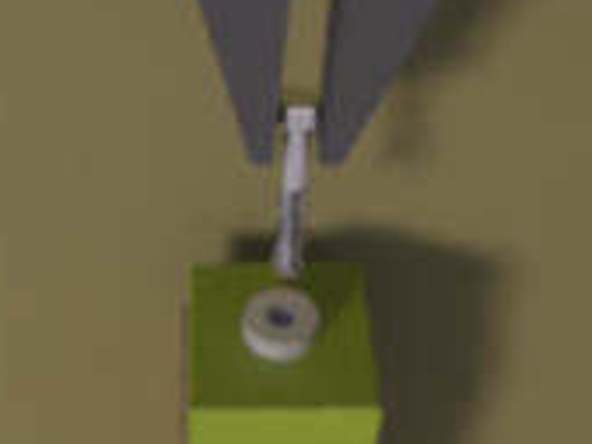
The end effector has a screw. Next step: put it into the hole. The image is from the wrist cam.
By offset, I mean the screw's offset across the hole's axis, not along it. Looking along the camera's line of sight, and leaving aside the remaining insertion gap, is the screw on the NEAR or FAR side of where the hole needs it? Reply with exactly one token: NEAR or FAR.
NEAR

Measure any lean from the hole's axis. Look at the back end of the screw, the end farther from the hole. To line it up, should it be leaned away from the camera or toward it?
Toward it

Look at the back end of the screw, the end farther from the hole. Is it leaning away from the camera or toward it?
Away
